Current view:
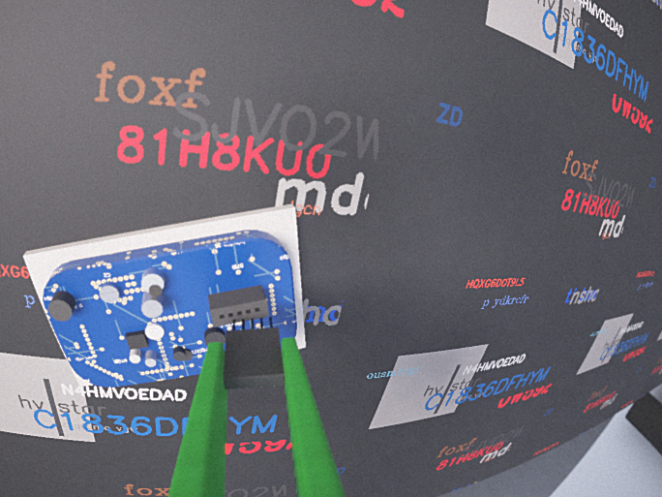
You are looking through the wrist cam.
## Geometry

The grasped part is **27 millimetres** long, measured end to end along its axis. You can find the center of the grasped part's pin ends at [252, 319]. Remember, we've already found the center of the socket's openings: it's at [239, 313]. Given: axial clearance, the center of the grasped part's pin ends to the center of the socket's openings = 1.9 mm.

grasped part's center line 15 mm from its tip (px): [253, 351]
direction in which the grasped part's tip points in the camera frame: [-0.08, -0.33, 0.94]
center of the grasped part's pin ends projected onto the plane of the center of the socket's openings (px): [251, 315]
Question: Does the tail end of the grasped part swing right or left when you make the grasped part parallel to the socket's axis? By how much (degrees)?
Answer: right, 8°
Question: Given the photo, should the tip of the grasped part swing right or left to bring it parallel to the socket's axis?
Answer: left
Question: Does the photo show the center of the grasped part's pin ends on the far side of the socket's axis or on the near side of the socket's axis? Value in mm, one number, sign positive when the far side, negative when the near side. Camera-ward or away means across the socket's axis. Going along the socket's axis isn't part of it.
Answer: 1.7
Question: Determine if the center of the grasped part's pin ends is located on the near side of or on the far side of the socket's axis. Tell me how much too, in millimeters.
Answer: far side, 1.7 mm
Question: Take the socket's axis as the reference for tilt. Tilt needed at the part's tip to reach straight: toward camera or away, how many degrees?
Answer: Toward, 5°
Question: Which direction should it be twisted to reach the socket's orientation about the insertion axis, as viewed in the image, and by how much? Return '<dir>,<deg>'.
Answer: counterclockwise,3
